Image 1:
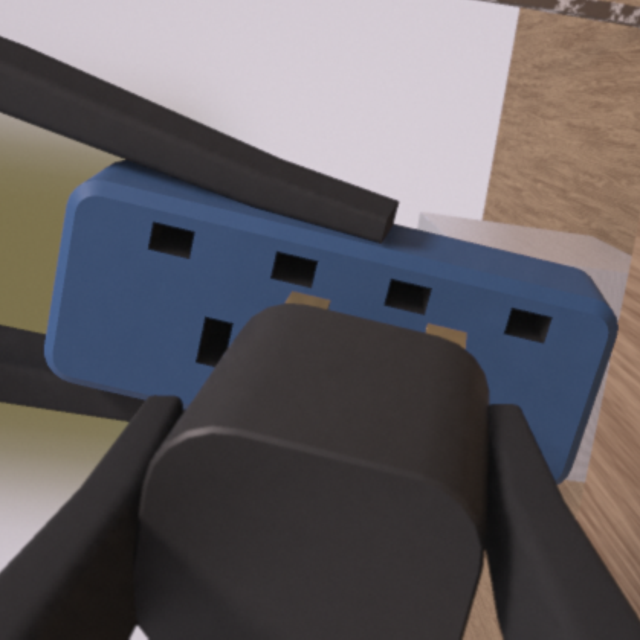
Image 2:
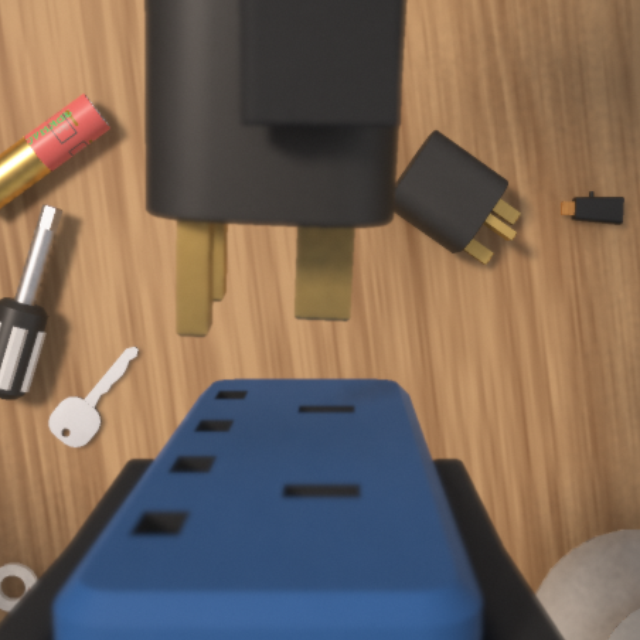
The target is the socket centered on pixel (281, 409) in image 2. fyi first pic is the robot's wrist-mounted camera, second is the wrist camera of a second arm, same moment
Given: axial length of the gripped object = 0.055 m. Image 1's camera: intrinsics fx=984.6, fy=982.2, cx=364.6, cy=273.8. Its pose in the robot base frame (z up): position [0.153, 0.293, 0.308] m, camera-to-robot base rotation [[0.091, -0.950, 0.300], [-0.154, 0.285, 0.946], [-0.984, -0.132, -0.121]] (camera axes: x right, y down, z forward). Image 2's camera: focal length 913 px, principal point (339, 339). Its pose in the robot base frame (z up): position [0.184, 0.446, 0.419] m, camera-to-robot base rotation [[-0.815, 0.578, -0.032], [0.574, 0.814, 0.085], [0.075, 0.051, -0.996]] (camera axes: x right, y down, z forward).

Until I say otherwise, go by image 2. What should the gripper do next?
Tilt the gripped object's tail end 2° left and 6° to the far side, pivoting on its tip. Twist it 2° clockwise, as seen from its tail end. Shift the gripped object 1.6 mm right and 16.0 mm to the far side. Then push it straight in.
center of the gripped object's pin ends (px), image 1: (365, 375)
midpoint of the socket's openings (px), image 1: (454, 359)
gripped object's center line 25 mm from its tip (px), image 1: (341, 448)
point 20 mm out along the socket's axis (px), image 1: (461, 406)
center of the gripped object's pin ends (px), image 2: (270, 315)
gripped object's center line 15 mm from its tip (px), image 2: (273, 211)
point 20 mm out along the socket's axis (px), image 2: (280, 288)
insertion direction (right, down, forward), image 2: [0.00, 0.99, 0.15]
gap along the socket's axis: 17.6 mm
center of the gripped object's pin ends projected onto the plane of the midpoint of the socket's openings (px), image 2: (271, 434)
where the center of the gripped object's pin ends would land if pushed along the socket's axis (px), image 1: (367, 336)
